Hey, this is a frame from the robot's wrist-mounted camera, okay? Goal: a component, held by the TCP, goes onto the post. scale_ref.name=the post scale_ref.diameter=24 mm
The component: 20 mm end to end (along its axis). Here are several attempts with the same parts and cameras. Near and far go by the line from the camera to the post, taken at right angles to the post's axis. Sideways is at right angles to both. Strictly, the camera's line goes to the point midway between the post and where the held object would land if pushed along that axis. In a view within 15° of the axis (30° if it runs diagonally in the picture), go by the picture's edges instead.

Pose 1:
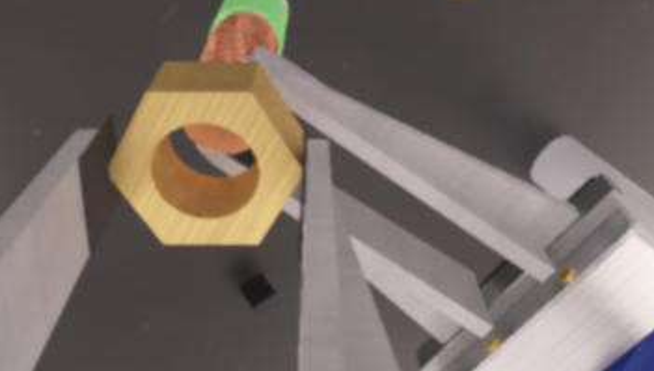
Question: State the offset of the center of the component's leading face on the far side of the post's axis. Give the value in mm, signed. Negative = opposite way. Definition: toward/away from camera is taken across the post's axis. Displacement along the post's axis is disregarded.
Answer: 0.0
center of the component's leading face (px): [217, 134]
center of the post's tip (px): [222, 116]

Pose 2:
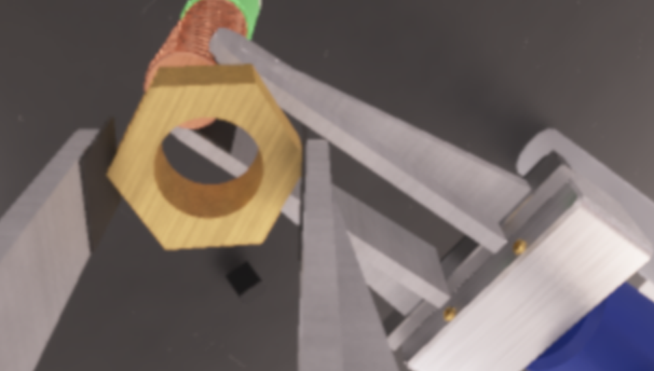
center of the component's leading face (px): [210, 140]
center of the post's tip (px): [185, 92]
